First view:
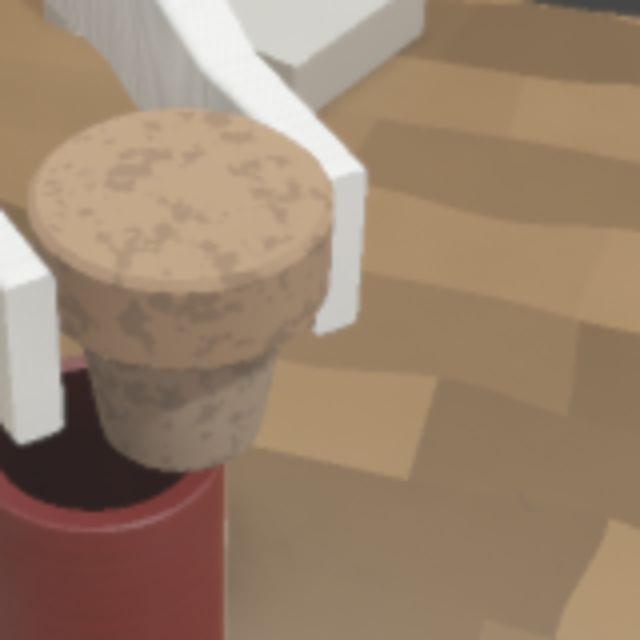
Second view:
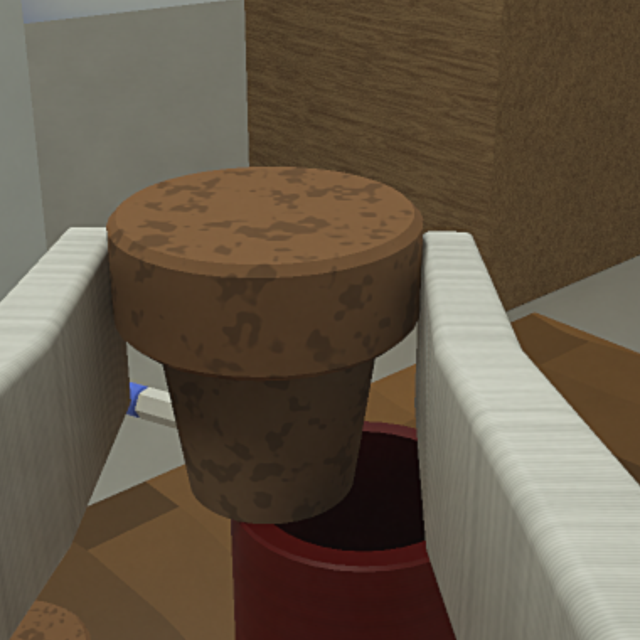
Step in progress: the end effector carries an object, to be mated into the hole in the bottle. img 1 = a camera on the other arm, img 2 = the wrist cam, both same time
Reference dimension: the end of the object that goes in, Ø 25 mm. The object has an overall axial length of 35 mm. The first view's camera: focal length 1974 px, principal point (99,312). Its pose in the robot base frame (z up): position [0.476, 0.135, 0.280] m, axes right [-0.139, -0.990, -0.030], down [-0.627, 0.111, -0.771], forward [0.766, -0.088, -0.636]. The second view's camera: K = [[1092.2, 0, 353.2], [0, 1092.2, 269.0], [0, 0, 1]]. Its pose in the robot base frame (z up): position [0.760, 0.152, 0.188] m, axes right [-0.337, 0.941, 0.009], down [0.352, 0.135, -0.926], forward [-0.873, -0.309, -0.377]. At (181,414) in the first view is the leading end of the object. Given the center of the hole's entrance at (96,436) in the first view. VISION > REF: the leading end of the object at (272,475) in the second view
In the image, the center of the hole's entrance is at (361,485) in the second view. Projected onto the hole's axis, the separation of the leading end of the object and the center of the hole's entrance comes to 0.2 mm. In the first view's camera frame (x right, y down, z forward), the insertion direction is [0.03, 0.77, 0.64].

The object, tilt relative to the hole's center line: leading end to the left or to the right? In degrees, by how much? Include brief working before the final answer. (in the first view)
Leading end at (181,414)
30 mm back along its center line: (180,221)
If it were straight, that would be at (180,221)
The difference has a component of 0.0 px to the right
At about 8.71 px/mm, that's 0.0 / 8.71 = 0.0 mm
Its tail end leans asin(0.0 / 30) = 0° that way
Answer: 0 degrees
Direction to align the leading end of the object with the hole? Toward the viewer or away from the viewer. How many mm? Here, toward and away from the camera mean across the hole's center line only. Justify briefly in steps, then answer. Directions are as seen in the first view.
The first view: leading end at (181,414), hole at (96,436)
The second view: leading end at (272,475), hole at (361,485)
Let g be the gap along the axis, d the offset away from the first view's camera, and s the offset to the right in the first view
s ≈ 10.6 mm
In the first view it looks 2.3 mm out along the axis: 0.73 g + 0.68 d - 0.02 s = 2.3
In the second view it looks 1.1 mm out along the axis: 0.84 g - 0.49 d + 0.25 s = 1.1
Solving: g = 0.2 mm, d = 3.5 mm
Answer: 3.5 mm toward
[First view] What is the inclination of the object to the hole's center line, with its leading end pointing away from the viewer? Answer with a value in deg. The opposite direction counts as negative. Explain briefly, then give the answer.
Leading end at (181,414)
30 mm back along its center line: (180,221)
If it were straight, that would be at (180,221)
The difference has a component of 0.0 px away from the viewer
At about 5.24 px/mm, that's 0.0 / 5.24 = 0.0 mm
Its tail end leans asin(0.0 / 30) = 0° that way
Answer: 0
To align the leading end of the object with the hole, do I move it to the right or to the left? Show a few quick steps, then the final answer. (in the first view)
Leading end at (181,414), hole at (96,436)
Gap along the axis ≈ 0.2 mm
Pushed straight in, it lands at (181,415)
Its miss has a component of 85.8 px to the right
Scale that way ≈ 8.07 px/mm
Offset = 85.8 / 8.07 = 10.6 mm
Answer: left
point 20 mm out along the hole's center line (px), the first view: (90,311)
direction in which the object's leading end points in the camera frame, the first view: [0.03, 0.77, 0.64]
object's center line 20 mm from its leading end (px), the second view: (268,328)
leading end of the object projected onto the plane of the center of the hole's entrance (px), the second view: (272,476)
